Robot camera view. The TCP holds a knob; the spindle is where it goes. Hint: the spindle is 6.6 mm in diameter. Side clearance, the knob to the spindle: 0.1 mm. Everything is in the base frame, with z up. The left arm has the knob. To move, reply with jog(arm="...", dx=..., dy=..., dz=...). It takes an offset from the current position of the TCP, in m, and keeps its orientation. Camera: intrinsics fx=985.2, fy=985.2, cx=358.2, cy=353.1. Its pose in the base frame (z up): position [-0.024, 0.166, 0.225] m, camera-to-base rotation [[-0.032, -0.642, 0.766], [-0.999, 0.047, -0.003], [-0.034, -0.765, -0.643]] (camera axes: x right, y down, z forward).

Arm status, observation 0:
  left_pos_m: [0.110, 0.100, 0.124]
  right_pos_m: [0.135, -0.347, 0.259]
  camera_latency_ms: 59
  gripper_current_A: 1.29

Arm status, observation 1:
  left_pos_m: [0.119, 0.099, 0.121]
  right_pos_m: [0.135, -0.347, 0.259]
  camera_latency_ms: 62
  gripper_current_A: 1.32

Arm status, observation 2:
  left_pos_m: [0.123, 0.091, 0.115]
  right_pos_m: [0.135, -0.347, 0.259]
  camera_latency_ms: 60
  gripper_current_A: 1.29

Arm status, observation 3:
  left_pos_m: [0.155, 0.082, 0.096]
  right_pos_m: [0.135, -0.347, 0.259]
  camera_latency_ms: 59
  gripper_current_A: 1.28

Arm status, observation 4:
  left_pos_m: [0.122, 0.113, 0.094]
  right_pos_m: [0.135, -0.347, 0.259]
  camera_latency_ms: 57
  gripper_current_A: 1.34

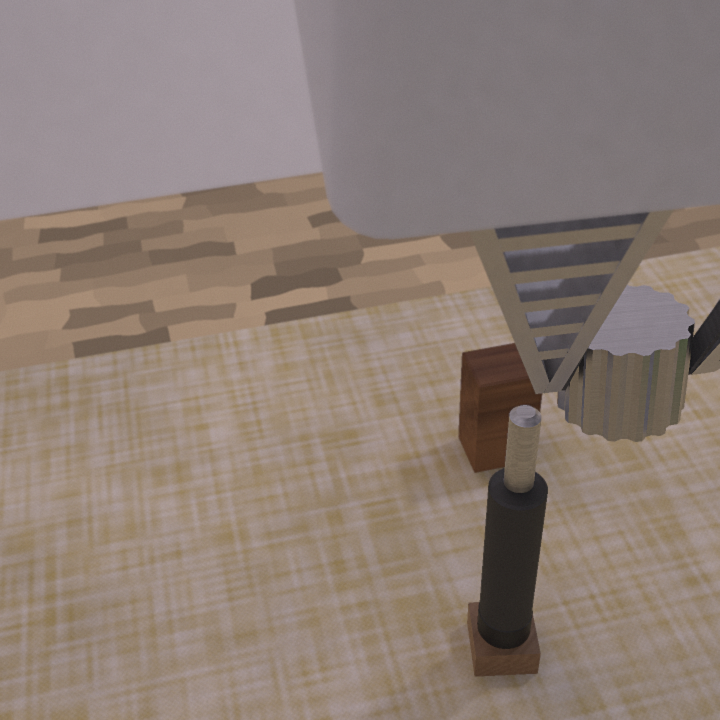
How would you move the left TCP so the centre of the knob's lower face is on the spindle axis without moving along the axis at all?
jog(arm="left", dx=0.000, dy=0.019, dz=0.000)
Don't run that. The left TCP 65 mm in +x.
jog(arm="left", dx=0.065, dy=0.000, dz=0.000)
